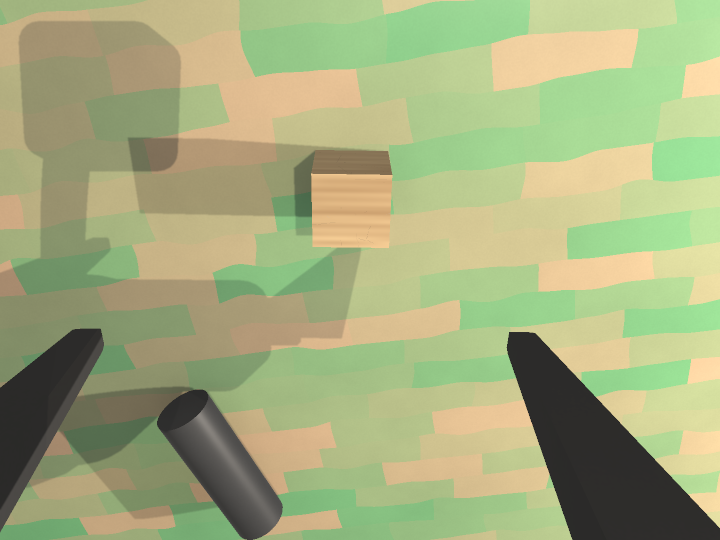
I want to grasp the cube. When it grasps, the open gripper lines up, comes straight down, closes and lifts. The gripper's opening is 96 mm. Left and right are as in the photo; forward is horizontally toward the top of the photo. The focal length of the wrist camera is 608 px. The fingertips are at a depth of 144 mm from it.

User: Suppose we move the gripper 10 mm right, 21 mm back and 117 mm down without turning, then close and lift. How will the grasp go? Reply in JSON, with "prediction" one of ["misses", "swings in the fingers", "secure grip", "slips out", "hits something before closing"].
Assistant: {"prediction": "secure grip"}

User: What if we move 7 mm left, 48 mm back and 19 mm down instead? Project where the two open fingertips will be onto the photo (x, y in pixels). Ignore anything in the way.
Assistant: (134, 435) and (454, 436)

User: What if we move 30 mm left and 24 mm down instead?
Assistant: (24, 287) and (379, 290)

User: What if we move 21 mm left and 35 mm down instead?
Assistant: (74, 267) and (408, 270)
